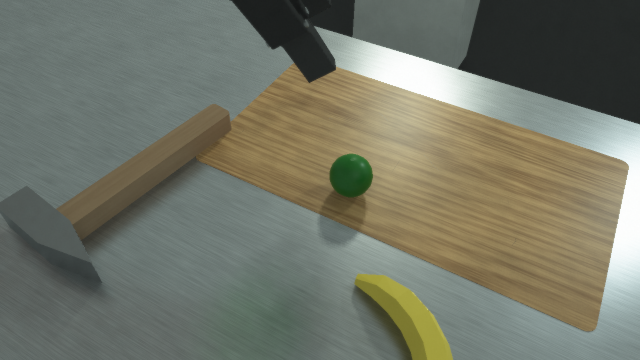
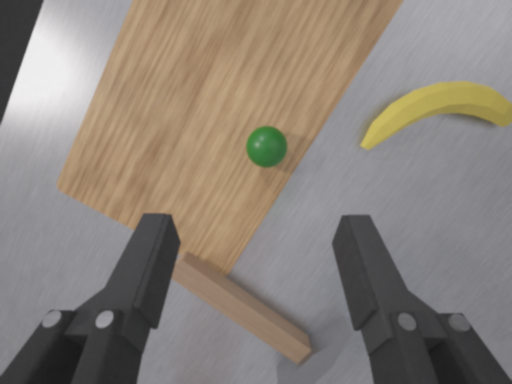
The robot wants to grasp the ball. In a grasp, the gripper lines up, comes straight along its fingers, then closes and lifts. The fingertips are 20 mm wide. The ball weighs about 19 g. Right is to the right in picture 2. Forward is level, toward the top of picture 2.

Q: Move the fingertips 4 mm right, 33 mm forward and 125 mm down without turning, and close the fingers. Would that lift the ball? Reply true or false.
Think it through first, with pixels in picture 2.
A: Open fingertips: (222, 141) and (300, 142)
Their height above the table: 27 mm
Way in: clear.
The fingers overlap it by 15 mm from their tips.
Width at the pads: 37 mm
Once gripped, the pads press on it about 15° from head-on.
Weight: about 19 g
Center of mass: (266, 147)
The pads can hold that.
Answer: true
